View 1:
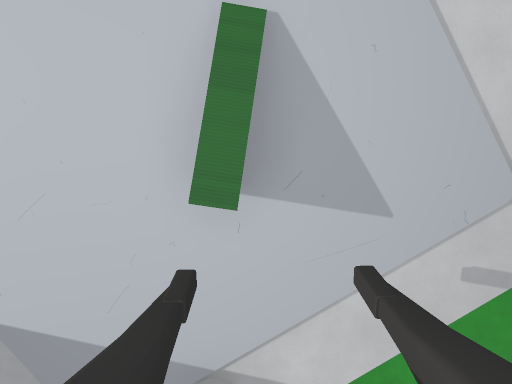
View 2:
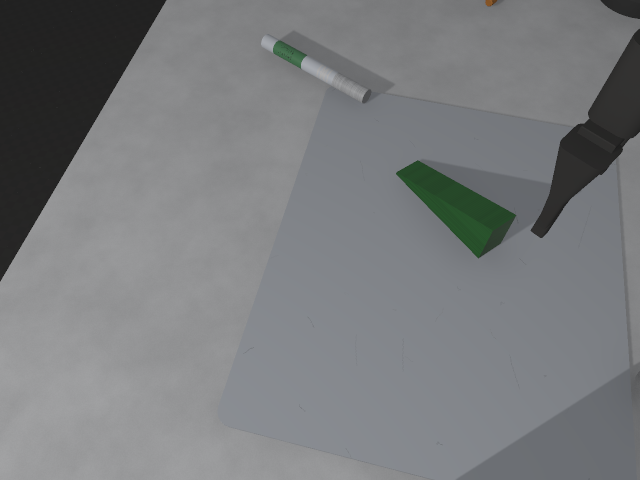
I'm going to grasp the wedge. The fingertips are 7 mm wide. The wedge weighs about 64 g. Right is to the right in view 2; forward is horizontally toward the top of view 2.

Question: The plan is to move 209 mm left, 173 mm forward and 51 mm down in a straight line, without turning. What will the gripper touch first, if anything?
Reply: Nothing
